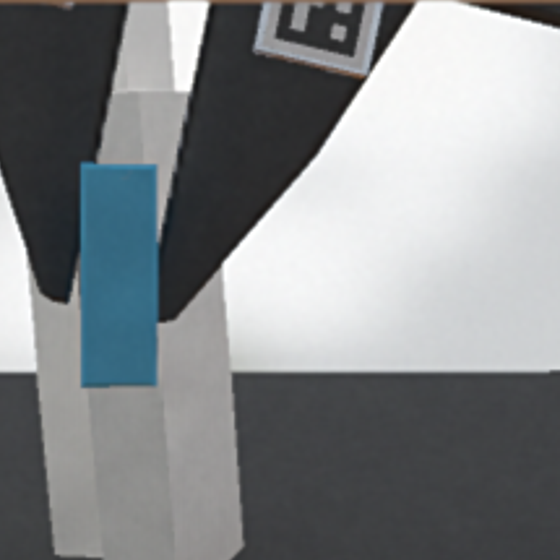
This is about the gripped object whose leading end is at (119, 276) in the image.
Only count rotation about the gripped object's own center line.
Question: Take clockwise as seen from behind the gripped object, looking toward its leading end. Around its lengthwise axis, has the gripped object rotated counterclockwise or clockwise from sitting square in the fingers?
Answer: Clockwise

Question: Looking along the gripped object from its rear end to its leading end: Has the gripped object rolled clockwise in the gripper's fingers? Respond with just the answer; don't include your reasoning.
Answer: Yes

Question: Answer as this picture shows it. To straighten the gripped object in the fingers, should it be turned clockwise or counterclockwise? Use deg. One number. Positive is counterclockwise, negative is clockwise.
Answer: -11

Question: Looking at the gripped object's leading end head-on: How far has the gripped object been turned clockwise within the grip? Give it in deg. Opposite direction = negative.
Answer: -11
